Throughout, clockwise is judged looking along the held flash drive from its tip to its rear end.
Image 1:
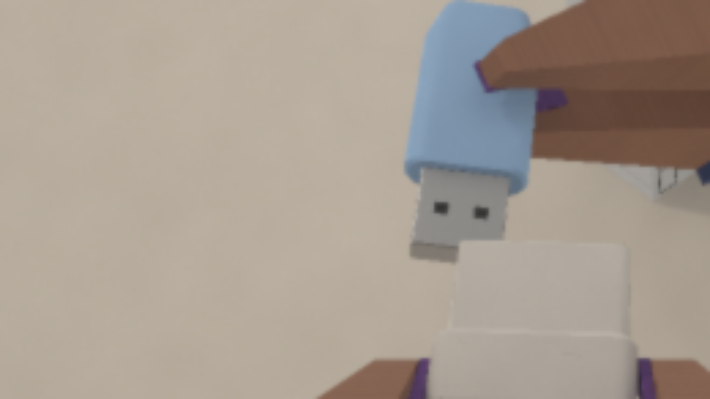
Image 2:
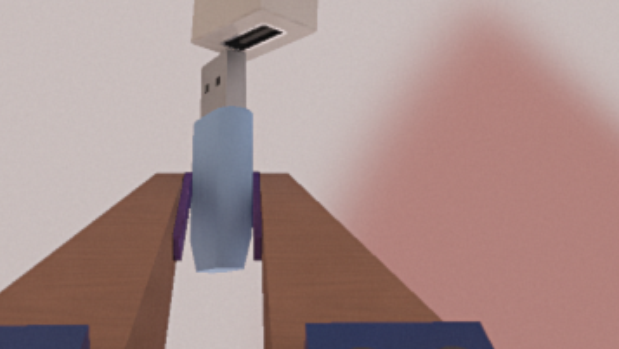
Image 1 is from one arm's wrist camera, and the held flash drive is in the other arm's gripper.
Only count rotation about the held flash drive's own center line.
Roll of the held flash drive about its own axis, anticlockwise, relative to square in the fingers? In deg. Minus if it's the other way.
27
